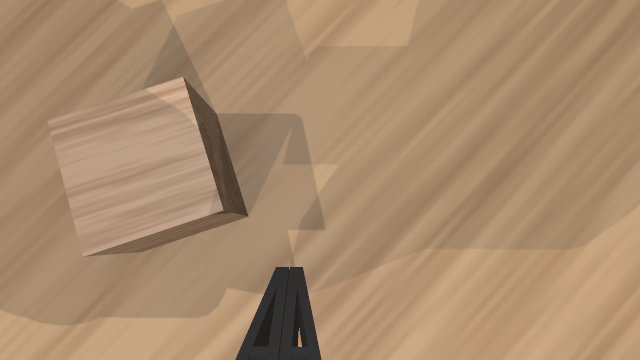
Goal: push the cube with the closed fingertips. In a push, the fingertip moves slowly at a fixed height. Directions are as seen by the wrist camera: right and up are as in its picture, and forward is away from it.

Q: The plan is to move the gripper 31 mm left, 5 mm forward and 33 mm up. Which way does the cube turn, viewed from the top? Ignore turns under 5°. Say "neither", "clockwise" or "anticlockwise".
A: anticlockwise

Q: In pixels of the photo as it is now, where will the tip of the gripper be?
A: [181, 163]

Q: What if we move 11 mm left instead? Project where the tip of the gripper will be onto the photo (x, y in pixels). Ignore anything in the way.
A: [248, 286]
